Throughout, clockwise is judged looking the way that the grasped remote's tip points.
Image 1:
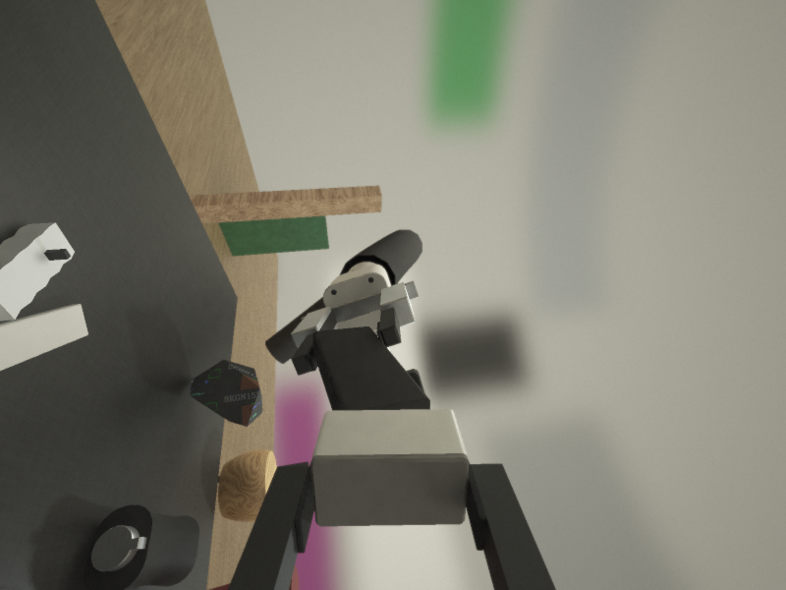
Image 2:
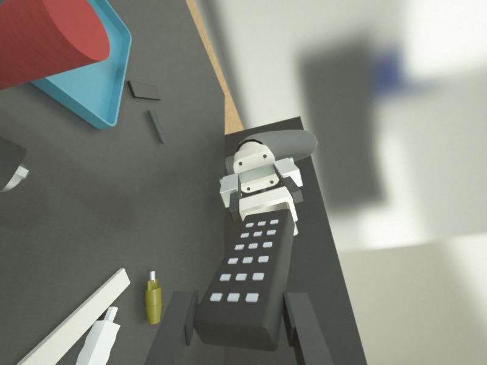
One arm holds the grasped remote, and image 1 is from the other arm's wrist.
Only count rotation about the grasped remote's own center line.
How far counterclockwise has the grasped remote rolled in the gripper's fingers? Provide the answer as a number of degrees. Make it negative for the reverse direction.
+21
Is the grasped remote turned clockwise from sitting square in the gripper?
No
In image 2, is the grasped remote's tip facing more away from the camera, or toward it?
Away
